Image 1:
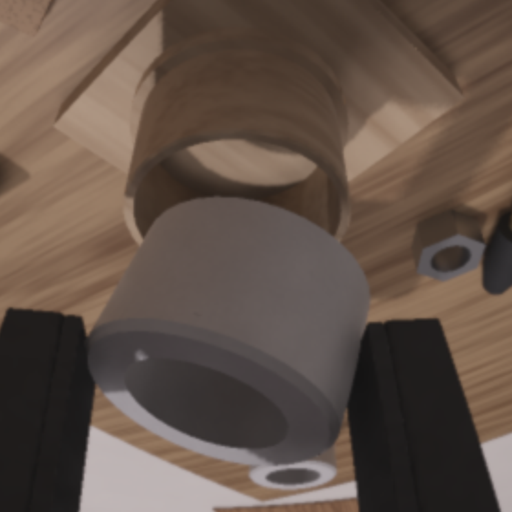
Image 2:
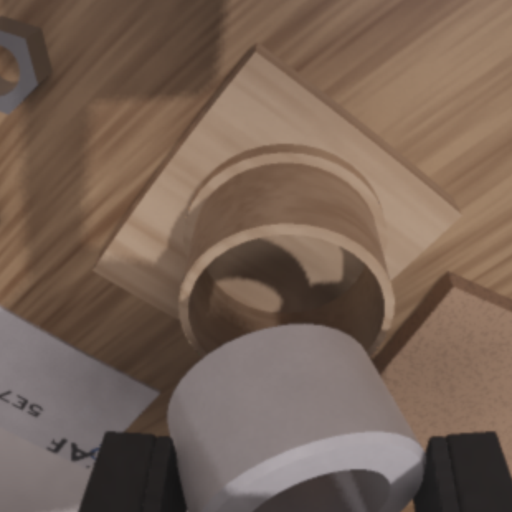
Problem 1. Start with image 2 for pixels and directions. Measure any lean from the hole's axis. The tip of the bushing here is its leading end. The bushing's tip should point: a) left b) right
b
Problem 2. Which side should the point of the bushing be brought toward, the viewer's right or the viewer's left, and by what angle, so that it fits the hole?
The viewer's right, 17°
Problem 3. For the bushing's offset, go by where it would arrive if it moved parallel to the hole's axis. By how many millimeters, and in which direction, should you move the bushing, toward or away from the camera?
4 mm toward the camera
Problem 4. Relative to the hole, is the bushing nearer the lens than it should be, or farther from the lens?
Farther
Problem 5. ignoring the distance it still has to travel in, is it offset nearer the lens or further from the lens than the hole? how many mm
further from the lens, 4 mm
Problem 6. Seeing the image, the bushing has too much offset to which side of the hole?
The left
